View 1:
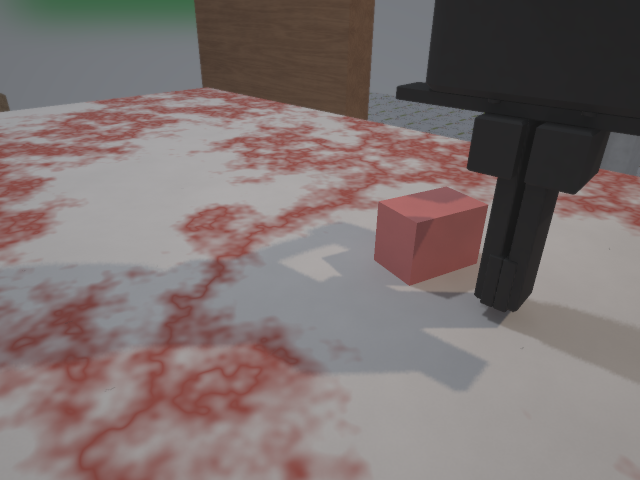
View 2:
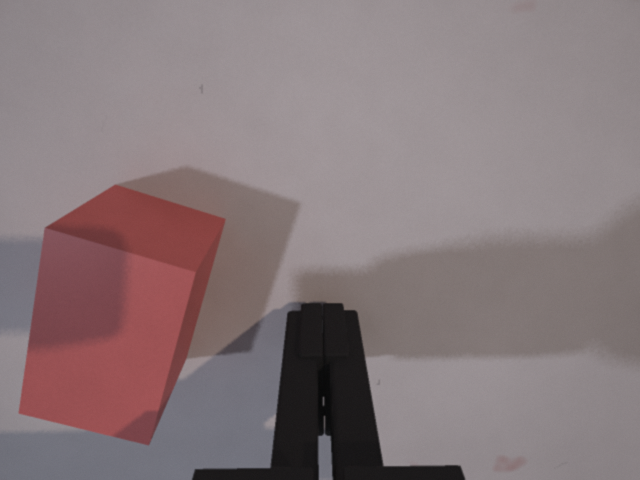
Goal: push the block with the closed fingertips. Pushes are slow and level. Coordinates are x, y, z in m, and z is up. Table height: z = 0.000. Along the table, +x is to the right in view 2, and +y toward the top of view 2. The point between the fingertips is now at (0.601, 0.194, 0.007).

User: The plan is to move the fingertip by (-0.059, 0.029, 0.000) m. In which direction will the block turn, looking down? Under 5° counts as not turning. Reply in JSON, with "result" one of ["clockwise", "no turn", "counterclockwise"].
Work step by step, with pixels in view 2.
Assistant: The push goes from (322, 339) to (108, 250).
In view 2, it goes mostly left.
The center of mass is at (131, 307). Projected to the push's height, it's at (145, 289).
The push's line passes above the center of mass.
Pushing left, above the center of mass, turns it counterclockwise.
Answer: {"result": "counterclockwise"}
